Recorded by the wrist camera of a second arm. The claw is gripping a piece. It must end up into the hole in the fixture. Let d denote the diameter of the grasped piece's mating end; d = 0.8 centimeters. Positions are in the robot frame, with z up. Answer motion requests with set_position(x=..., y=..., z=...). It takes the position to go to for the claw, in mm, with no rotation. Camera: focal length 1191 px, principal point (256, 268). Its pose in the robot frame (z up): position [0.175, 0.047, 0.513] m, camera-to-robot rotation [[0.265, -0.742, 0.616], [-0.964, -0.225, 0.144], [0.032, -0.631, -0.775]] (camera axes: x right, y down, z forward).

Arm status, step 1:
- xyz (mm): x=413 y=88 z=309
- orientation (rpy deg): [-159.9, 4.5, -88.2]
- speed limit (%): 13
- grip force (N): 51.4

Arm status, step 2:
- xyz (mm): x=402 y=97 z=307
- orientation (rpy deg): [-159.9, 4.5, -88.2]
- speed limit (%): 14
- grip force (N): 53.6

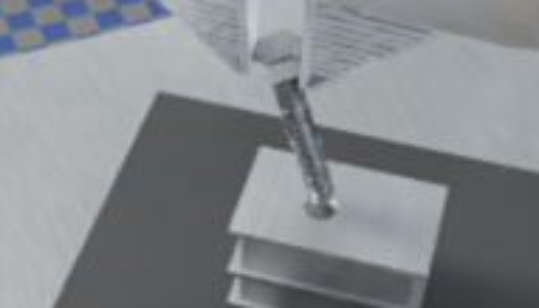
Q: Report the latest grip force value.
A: 53.6 N
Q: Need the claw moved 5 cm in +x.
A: set_position(x=452, y=97, z=307)
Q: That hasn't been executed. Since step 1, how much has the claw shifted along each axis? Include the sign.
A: x=-11 y=9 z=-2
